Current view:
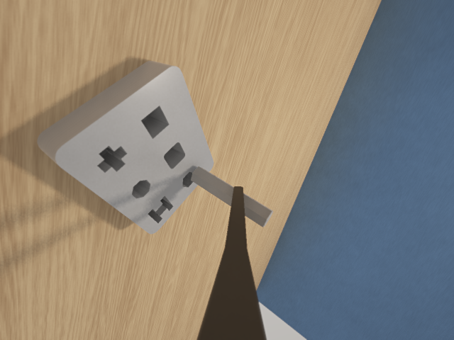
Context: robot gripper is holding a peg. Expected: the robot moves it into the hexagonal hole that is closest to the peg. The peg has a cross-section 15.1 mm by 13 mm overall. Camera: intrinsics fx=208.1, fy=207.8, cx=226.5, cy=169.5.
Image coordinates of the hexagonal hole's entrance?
(188, 179)

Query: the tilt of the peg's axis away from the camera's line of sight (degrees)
63°

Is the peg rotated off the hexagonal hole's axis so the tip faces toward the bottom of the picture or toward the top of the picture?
up

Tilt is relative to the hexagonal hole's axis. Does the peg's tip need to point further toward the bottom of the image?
Yes

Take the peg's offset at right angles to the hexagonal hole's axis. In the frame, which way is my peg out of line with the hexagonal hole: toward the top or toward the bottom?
top

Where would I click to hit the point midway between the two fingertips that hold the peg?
(238, 196)

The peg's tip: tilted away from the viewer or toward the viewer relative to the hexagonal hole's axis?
toward

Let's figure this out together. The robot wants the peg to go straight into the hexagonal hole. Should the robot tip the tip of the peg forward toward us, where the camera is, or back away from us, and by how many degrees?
Back away from us, 7 degrees.

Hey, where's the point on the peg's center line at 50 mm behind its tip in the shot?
(247, 205)

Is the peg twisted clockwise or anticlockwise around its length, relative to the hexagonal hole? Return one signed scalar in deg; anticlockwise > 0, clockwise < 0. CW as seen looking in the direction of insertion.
-3

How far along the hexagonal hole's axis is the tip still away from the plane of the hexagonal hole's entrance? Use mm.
3 mm

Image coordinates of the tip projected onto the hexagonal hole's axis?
(191, 181)

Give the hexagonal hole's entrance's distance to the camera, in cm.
17.6 cm

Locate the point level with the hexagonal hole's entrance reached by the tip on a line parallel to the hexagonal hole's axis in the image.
(193, 172)

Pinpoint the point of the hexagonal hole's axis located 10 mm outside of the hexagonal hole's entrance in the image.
(197, 184)

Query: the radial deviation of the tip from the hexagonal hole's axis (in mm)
8 mm
